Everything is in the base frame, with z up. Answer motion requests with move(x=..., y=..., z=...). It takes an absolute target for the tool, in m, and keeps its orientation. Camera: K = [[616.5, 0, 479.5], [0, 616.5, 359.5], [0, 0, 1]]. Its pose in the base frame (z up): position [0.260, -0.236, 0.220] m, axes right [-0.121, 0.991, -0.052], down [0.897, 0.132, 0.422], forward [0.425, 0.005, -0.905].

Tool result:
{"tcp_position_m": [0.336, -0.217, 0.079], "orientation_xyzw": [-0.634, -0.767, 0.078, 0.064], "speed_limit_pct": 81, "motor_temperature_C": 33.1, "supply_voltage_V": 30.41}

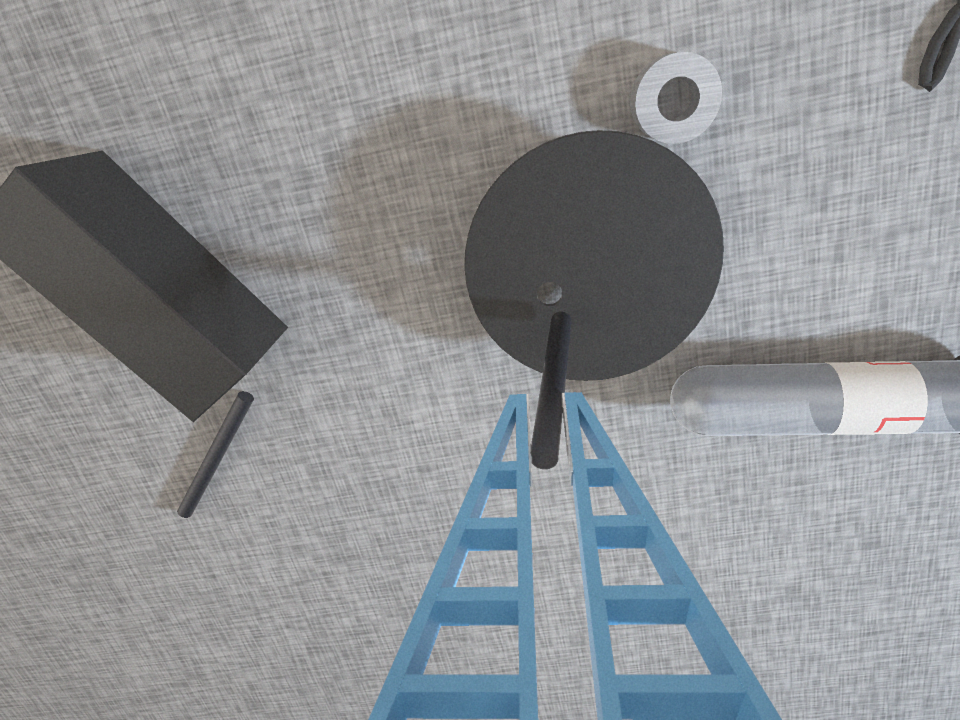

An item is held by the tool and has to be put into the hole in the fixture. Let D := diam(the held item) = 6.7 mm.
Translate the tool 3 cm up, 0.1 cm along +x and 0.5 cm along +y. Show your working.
Now at [0.336, -0.217, 0.079]
Move by [0.001, 0.005, 0.030]
x: 0.336 + 0.001 = 0.337
y: -0.217 + 0.005 = -0.212
z: 0.079 + 0.030 = 0.109
Answer: move(x=0.337, y=-0.212, z=0.109)
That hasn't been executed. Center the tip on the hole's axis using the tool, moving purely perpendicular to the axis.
move(x=0.329, y=-0.222, z=0.079)
